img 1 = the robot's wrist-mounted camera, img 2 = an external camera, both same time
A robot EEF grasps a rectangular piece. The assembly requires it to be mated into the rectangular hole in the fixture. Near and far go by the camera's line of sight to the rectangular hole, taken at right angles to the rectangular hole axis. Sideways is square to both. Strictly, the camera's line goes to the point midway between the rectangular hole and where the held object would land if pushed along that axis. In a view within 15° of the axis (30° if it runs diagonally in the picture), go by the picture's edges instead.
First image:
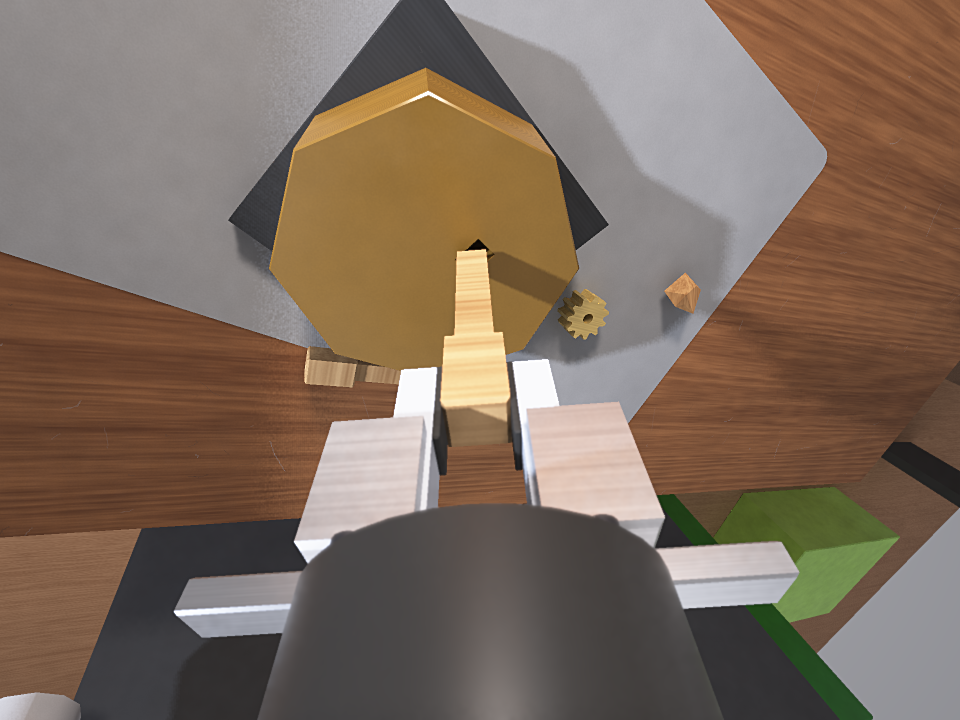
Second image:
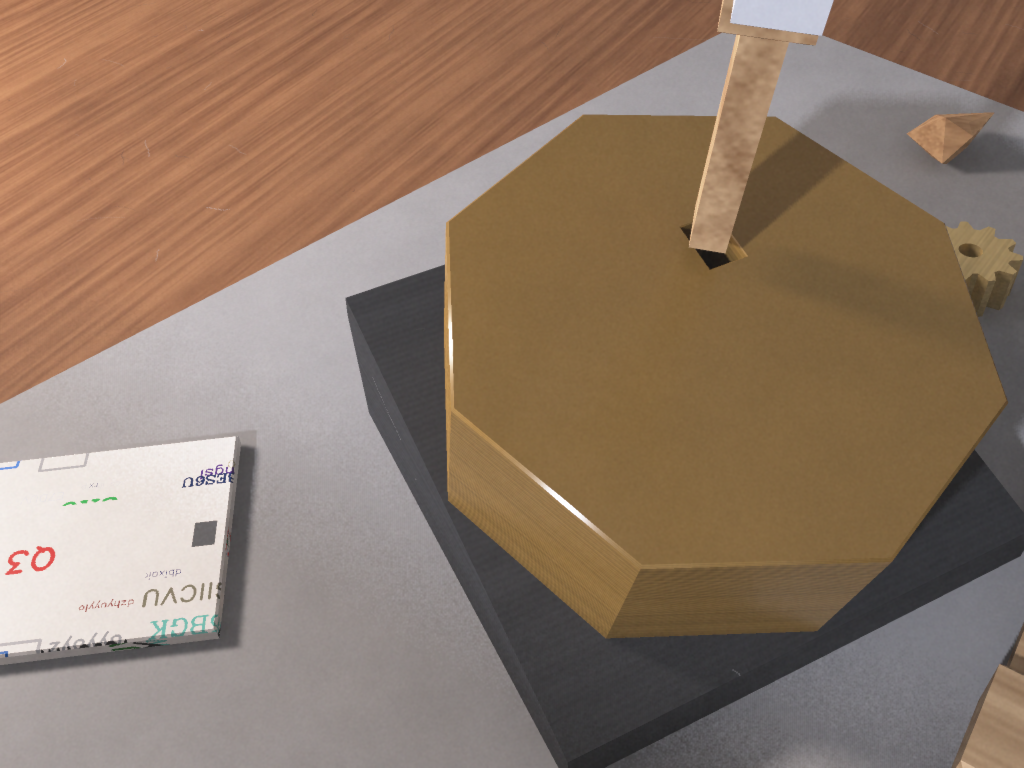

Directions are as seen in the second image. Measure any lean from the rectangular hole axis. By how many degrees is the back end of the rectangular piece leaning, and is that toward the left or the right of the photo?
3°, toward the left.
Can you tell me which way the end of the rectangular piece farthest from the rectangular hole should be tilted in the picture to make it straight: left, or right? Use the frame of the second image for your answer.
Right
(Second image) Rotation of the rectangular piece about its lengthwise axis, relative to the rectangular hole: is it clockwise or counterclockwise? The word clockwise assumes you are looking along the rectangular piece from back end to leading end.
Clockwise
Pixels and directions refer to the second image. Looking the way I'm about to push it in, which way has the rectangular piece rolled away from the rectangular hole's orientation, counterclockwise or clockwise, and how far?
Clockwise, 38°.
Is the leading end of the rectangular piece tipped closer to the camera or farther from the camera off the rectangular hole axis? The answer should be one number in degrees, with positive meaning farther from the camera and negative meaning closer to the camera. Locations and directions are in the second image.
5
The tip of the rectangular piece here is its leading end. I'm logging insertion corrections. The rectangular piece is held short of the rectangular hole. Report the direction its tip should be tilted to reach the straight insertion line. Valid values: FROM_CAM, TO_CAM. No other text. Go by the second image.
TO_CAM
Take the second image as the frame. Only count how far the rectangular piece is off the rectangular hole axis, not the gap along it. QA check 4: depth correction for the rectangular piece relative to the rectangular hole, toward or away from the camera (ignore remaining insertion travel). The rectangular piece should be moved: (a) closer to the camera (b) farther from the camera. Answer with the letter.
b
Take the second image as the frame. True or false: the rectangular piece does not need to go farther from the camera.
False
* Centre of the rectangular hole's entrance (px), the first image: [474, 257]
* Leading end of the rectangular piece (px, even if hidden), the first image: [472, 259]
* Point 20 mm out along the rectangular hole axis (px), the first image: [480, 284]
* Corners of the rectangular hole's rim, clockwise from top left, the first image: [454, 260], [478, 239], [494, 255], [470, 274]
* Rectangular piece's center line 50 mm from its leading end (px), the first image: [474, 332]
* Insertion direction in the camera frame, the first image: [-0.11, -0.66, 0.74]
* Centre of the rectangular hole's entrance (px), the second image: [713, 241]
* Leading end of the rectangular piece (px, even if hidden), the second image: [709, 230]
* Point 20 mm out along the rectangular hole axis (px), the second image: [736, 179]
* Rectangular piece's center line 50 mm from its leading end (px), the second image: [755, 59]
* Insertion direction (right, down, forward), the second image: [-0.07, 0.51, 0.86]
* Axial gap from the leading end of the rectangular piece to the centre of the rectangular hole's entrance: 4.5 mm
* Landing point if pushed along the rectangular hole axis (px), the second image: [705, 243]
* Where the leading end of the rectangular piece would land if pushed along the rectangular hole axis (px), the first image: [471, 253]
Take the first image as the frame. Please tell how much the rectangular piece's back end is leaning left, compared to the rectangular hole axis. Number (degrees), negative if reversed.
4
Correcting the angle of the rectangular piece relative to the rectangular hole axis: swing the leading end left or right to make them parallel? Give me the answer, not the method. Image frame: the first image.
Left
